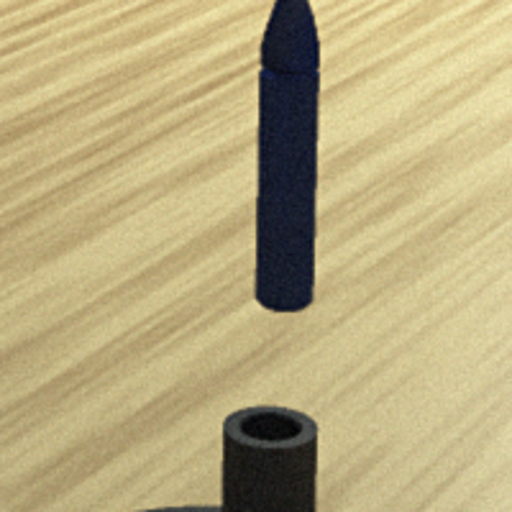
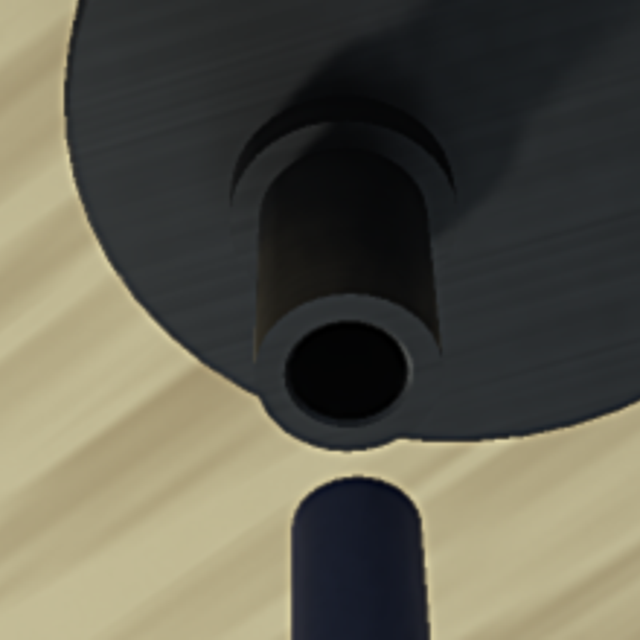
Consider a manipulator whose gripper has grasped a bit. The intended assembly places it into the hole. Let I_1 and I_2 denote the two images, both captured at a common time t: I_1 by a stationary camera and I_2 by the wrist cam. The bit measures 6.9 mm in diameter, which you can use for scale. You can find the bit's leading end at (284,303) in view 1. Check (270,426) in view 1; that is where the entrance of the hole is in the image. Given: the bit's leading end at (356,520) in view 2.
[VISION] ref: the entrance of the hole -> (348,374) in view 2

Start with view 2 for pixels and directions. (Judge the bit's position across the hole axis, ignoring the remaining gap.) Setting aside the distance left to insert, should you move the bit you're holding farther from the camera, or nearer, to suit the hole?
Farther
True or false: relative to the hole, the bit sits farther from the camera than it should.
False
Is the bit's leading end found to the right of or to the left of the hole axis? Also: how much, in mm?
0 mm
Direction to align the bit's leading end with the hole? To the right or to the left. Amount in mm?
0 mm
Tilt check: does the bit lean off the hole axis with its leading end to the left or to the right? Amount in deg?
0°
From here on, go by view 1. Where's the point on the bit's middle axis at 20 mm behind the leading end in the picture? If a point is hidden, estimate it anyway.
(287,143)
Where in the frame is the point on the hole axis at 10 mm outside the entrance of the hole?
(271,351)
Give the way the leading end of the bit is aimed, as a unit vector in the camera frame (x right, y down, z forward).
[0.02, 0.96, 0.29]
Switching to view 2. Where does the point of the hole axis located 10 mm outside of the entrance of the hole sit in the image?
(352,480)
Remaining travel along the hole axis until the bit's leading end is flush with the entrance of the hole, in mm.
18 mm
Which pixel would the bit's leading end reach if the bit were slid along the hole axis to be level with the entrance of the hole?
(349,326)
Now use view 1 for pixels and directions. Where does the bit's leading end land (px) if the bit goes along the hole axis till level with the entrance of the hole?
(280,438)
